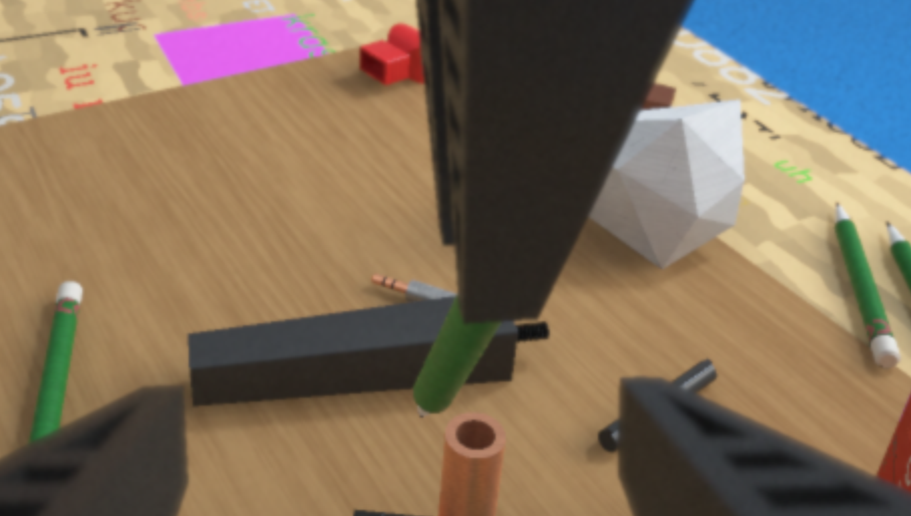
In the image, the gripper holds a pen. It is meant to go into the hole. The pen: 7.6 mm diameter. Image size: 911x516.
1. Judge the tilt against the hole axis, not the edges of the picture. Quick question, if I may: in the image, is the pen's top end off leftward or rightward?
It is off 8° rightward.

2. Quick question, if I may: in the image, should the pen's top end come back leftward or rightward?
It should come back 8° leftward.

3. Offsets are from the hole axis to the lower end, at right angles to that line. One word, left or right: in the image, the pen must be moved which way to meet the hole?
right

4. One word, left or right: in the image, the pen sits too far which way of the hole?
left

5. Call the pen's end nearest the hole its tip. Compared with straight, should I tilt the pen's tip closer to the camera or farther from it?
Closer to the camera.

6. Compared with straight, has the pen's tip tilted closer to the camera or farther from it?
Farther from the camera.

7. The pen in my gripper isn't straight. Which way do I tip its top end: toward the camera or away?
Away from the camera.

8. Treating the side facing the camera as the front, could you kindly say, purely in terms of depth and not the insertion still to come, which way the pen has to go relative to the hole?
Toward the back

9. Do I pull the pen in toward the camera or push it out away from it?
Push it out away from the camera, 3.2 mm.
